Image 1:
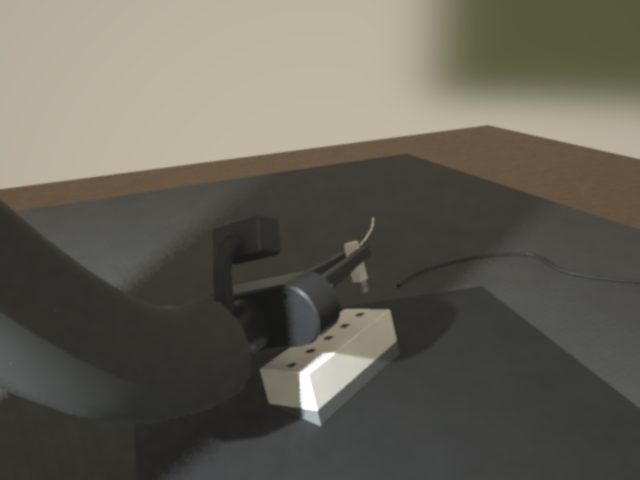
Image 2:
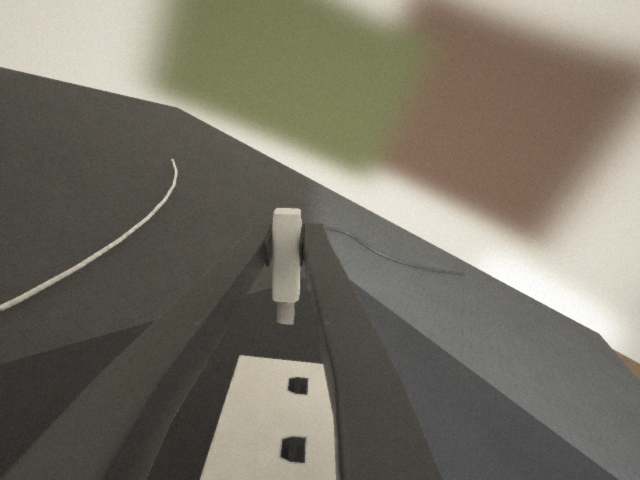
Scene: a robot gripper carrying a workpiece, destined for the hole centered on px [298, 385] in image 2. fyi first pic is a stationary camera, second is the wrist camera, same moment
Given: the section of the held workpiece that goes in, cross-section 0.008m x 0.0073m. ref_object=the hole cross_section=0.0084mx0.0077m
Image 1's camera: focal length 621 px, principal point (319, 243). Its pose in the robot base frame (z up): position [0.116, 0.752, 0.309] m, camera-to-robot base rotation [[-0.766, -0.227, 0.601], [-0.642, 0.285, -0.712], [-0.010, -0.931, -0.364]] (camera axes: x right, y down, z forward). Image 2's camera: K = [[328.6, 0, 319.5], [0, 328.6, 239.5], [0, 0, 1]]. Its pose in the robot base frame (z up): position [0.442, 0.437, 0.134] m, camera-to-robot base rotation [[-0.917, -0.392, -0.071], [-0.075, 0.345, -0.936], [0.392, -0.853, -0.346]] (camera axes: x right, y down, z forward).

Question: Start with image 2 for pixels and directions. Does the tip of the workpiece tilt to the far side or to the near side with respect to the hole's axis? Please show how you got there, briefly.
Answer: If it were straight, the workpiece would be seen about 54° from end-on
It's seen about 59° from end-on
Its tail end leans 59 - 54 = 5° to the far side, so its tip points to the near side
Final answer: near side
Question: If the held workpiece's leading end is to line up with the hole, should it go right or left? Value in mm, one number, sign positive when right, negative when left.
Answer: 8.6
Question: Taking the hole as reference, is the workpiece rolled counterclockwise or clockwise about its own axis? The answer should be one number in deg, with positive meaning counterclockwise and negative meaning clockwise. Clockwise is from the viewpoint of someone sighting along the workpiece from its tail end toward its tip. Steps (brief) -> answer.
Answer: Across its tip, its midline runs from (277, 319) to (294, 320)
Matched to the hole, that would run from (277, 319) to (294, 320)
So it's rolled about 0°
Final answer: 0
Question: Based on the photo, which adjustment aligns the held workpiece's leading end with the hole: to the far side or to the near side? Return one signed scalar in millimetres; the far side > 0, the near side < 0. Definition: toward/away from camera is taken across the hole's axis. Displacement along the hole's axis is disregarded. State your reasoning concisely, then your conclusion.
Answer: Image 2: tip at (286, 319), hole at (298, 385)
Image 1: tip at (363, 292), hole at (359, 314)
Let g be the gap along the axis, d the offset away from image 2's camera, and s the offset to the right in image 2
s ≈ -8.6 mm
In image 2 it looks 25.8 mm out along the axis: 0.69 g + 0.72 d + 0.03 s = 25.8
In image 1 it looks 19.7 mm out along the axis: 0.94 g + 0.26 d - 0.2 s = 19.7
Solving: g = 12.4 mm, d = 24.3 mm
Final answer: -24.3
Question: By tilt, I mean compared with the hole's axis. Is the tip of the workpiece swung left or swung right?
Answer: It's swung right.
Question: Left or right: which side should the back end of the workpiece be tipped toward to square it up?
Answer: Right
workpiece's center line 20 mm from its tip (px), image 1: (358, 272)
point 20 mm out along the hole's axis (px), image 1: (355, 294)
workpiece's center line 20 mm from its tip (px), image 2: (286, 278)
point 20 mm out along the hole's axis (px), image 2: (304, 344)
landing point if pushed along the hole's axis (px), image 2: (283, 341)
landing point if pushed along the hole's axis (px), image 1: (365, 304)
